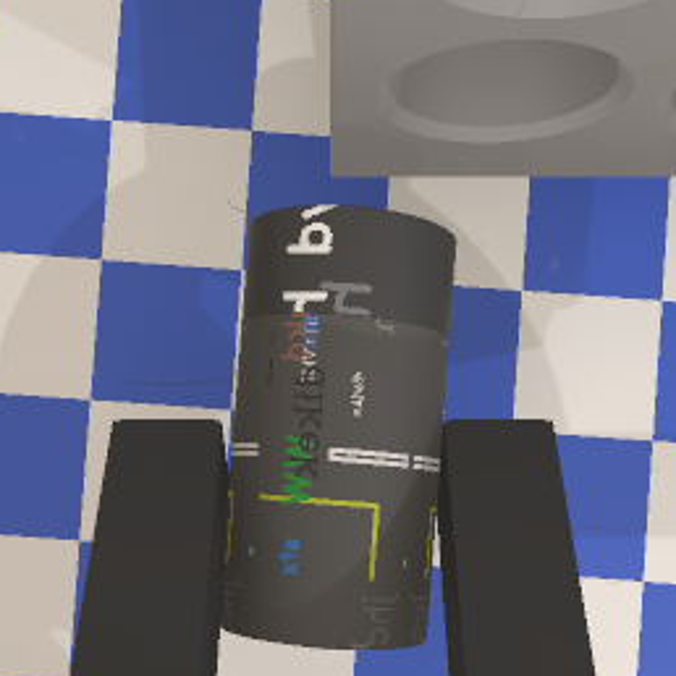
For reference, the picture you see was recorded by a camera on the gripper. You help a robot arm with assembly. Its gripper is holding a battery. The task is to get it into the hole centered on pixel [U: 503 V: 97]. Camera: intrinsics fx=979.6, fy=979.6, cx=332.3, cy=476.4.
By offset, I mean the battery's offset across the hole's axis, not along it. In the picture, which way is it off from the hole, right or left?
left
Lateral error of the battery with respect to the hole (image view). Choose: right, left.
Left
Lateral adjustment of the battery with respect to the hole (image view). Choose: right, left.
Right
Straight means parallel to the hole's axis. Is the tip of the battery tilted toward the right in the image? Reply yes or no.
yes
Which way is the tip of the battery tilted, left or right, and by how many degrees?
Right, 4.4 degrees
